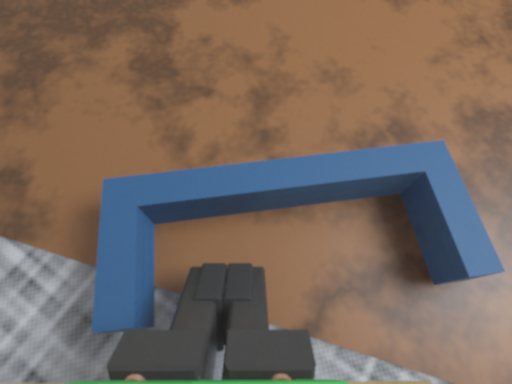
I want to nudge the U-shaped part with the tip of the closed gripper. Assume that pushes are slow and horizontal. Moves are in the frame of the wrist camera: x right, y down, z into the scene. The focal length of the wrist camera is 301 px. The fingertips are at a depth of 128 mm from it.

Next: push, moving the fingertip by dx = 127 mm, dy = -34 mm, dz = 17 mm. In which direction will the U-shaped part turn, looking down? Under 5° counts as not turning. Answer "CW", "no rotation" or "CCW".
CCW
